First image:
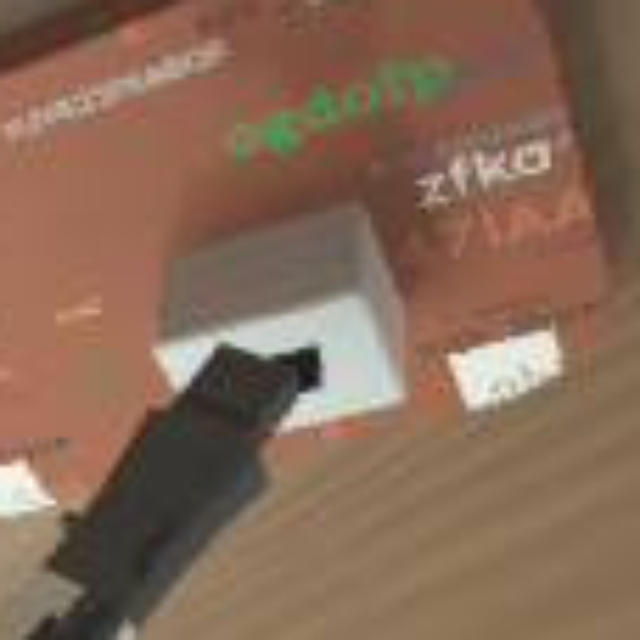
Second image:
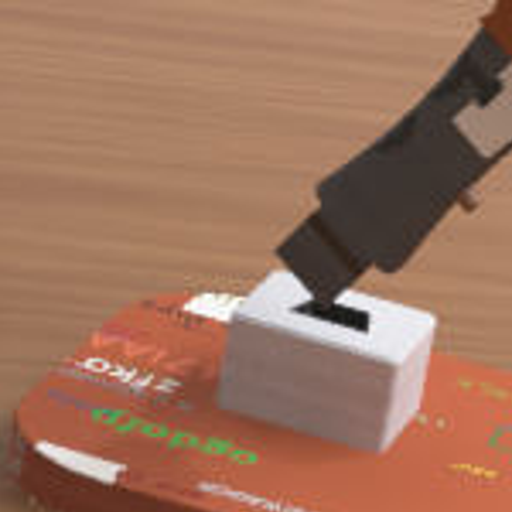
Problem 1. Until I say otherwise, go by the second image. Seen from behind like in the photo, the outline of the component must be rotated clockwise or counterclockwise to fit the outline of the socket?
counterclockwise

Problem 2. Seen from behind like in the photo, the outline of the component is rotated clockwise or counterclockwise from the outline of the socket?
clockwise

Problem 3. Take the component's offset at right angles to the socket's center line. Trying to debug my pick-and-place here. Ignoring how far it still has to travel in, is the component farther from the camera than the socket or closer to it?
Closer

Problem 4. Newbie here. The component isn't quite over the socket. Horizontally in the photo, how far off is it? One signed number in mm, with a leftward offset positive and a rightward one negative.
+3.1 mm

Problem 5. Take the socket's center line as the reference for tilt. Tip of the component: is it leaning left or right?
Left.

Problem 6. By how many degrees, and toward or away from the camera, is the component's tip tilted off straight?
14 degrees, away from the camera.
